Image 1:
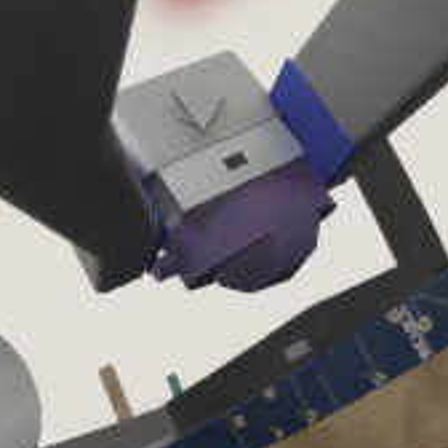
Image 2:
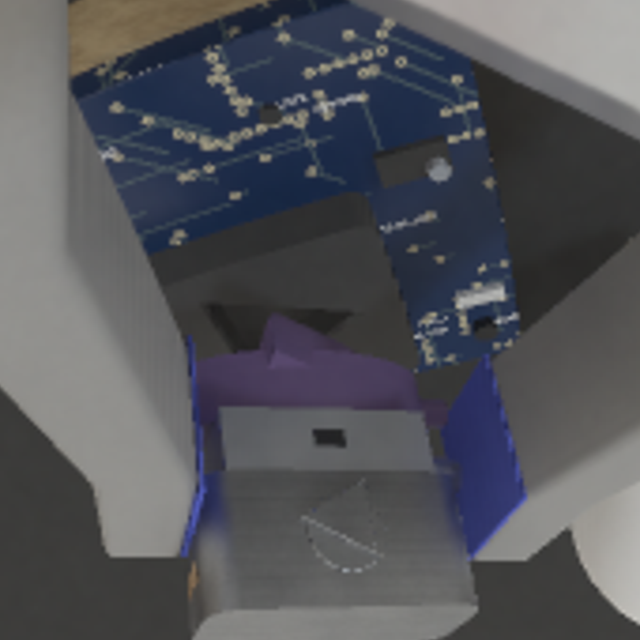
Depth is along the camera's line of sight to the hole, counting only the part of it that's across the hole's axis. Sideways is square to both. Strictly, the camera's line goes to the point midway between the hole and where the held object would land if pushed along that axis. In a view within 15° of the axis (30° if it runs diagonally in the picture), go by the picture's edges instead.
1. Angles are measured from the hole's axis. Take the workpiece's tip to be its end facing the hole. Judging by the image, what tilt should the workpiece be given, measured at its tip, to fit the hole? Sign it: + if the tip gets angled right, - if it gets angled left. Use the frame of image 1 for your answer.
-2°
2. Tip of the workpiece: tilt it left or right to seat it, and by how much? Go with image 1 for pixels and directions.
Left by 2°
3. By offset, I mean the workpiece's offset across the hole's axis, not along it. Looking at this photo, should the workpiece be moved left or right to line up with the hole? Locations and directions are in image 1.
It should be moved left.
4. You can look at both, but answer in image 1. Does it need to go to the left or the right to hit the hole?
left
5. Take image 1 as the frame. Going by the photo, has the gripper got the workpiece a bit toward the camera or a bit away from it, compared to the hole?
A bit toward the camera, 9 mm.
